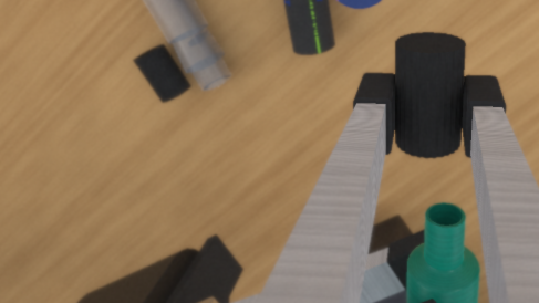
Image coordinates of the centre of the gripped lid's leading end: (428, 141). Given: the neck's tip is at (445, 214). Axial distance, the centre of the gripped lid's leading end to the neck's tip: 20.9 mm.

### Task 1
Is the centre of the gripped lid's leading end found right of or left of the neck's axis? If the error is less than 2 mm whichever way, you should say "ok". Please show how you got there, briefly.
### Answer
Leading end at (428, 141), neck at (445, 214)
Gap along the axis ≈ 20.9 mm
Pushed straight on, it lands at (426, 212)
Its miss has a component of 19.0 px left
Scale that way ≈ 3.85 px/mm
Offset = 19.0 / 3.85 = 4.9 mm
Final answer: Left
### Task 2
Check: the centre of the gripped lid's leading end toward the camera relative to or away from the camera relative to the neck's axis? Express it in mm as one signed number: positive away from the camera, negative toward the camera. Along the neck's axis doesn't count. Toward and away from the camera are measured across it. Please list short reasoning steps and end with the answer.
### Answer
Leading end at (428, 141), neck at (445, 214)
Gap along the axis ≈ 20.9 mm
Pushed straight on, it lands at (426, 212)
Its miss has a component of 1.1 px away from the camera
Scale that way ≈ 2.43 px/mm
Offset = 1.1 / 2.43 = 0.5 mm
Final answer: 0.5
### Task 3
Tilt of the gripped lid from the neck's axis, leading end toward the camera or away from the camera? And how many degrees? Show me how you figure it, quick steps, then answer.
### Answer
Leading end at (428, 141)
20 mm back along its center line: (429, 65)
If it were straight, that would be at (429, 65)
The difference has a component of 0.0 px away from the camera
At about 1.48 px/mm, that's 0.0 / 1.48 = 0.0 mm
Its rear end leans asin(0.0 / 20) = 0° that way
Final answer: 0 degrees
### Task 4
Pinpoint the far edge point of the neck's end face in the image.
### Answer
(445, 202)
